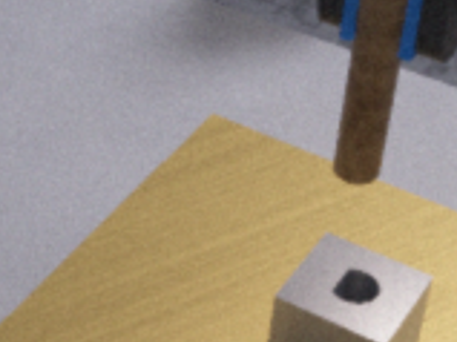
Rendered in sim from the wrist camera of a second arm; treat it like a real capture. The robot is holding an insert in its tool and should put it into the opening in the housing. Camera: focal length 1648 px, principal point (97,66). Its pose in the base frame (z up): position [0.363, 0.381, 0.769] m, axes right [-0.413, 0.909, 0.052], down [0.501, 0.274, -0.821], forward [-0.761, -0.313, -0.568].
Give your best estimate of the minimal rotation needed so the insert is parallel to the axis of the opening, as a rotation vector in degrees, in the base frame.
[1, -7, 0]
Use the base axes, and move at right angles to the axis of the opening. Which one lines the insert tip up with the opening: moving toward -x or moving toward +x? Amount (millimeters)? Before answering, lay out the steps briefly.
Move to the right ≈ 3.2 mm, along [-0.18, 0.98, 0.00]
Move away from the viewer ≈ 0.3 mm, along [-0.98, -0.18, 0.00]
x: 3.2 × -0.18 + 0.3 × -0.98 = -0.9 mm
So: 0.9 mm -x
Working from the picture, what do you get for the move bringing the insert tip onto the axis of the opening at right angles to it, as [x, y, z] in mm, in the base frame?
[-0.9, 3.1, 0.0]
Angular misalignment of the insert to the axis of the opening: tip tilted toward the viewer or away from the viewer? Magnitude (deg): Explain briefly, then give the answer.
Tip at (356,167)
30 mm back along its center line: (381,24)
If it were straight, that would be at (384,10)
The difference has a component of 13.5 px toward the viewer
At about 3.55 px/mm, that's 13.5 / 3.55 = 3.8 mm
Its upper end leans asin(3.8 / 30) = 7° that way, so its tip points away from the viewer
So: 7° away
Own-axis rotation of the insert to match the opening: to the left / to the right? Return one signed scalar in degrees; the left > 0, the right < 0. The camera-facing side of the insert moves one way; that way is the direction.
-23
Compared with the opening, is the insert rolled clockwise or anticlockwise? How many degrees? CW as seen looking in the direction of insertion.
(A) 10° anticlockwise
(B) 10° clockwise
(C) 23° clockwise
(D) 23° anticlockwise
C
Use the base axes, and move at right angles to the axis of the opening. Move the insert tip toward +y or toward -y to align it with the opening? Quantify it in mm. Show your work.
Move to the right ≈ 3.2 mm, along [-0.18, 0.98, 0.00]
Move away from the viewer ≈ 0.3 mm, along [-0.98, -0.18, 0.00]
y: 3.2 × 0.98 + 0.3 × -0.18 = 3.1 mm
So: 3.1 mm +y
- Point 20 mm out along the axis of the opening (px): (372,193)
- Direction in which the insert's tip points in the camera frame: [-0.02, 0.75, 0.67]
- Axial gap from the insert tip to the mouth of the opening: 24.8 mm
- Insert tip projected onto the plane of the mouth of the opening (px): (335,283)
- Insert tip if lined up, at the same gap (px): (376,170)
